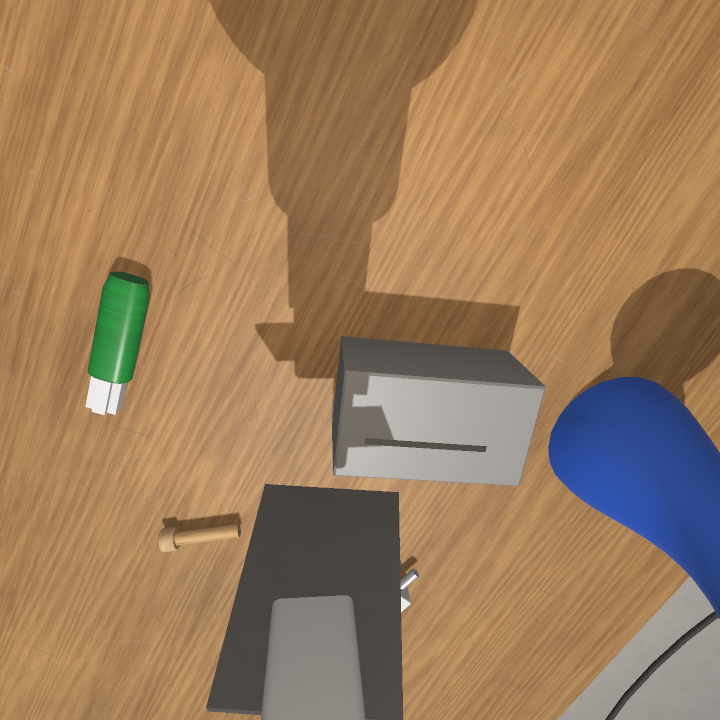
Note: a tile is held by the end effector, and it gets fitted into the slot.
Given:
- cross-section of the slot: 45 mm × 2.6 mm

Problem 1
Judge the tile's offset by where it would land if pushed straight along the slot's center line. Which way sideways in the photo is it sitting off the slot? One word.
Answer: left
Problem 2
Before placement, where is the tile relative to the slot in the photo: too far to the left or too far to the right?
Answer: It's too far to the left.
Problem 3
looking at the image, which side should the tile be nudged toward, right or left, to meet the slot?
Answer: right
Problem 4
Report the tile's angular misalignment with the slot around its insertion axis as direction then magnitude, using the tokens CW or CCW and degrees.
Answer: CCW 5
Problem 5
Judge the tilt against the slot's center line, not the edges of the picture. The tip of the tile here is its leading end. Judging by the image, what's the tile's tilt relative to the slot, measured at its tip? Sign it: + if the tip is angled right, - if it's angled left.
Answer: 9°
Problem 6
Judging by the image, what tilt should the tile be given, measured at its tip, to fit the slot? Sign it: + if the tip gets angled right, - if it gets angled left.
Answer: -9°
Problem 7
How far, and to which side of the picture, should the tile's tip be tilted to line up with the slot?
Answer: 9° to the left
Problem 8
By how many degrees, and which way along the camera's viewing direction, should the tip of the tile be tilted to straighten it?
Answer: 14° away from the camera
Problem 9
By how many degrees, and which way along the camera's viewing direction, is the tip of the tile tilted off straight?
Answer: 14° toward the camera
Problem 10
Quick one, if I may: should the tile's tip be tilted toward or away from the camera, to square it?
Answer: Away
